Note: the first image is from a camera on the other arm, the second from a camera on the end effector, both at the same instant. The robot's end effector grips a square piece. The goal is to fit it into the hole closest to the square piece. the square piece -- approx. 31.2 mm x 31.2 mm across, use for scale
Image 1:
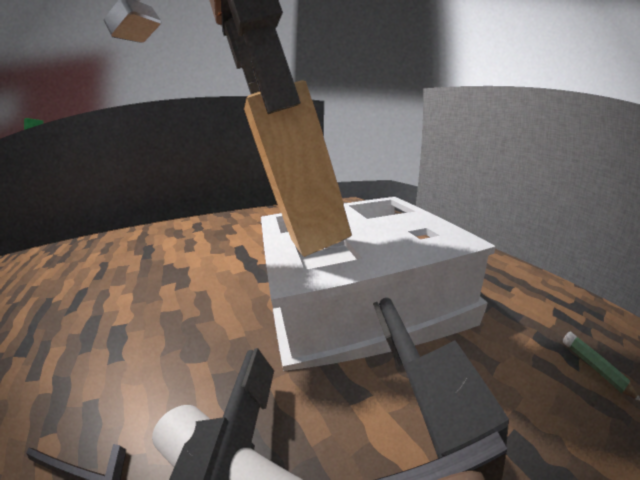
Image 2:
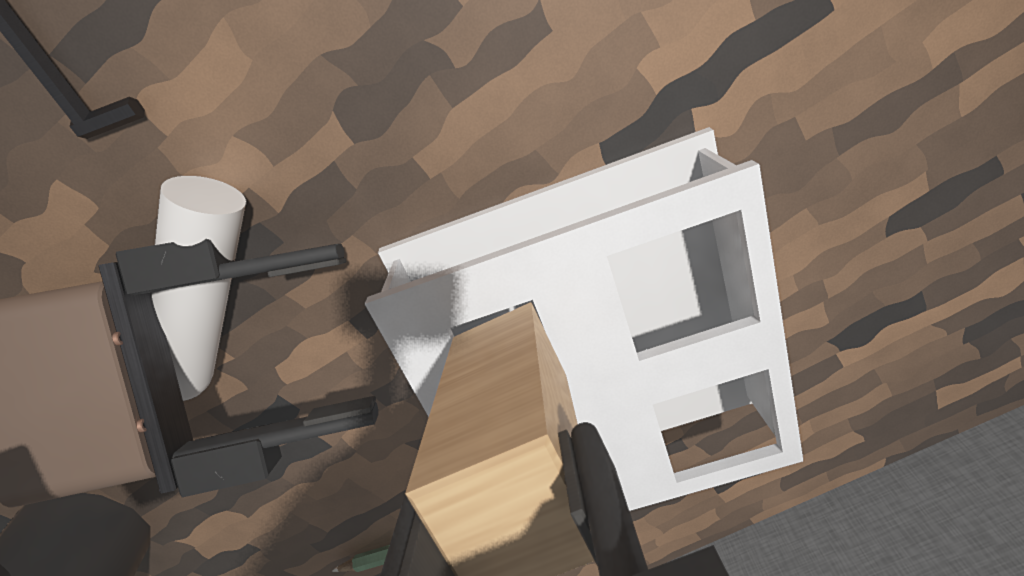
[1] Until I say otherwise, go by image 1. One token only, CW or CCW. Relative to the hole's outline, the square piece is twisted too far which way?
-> CCW
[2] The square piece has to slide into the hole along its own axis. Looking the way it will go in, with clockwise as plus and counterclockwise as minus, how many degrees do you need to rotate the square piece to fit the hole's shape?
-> +4.9°
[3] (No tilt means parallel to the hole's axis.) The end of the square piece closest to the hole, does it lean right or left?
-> It leans right.
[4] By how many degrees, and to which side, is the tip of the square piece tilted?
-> 11.8° to the right
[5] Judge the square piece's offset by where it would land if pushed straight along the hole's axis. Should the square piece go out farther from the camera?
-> No
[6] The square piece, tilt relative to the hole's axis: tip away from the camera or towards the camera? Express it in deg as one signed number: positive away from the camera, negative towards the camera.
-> +0.8
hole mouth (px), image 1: x=326, y=252
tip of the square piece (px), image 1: x=320, y=239
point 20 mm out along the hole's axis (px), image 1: x=323, y=221
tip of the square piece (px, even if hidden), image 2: x=510, y=354
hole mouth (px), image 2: x=505, y=350
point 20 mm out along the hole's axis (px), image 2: x=506, y=382
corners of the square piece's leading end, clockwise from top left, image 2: x=458, y=337, x=529, y=305, x=561, y=372, x=492, y=402
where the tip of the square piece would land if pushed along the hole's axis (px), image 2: x=509, y=343
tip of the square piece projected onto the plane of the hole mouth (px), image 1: x=321, y=251
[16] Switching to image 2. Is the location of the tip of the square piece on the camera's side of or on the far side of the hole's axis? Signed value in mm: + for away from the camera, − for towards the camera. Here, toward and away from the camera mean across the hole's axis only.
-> -3.2
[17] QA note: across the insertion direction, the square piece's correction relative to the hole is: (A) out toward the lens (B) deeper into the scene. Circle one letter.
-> B
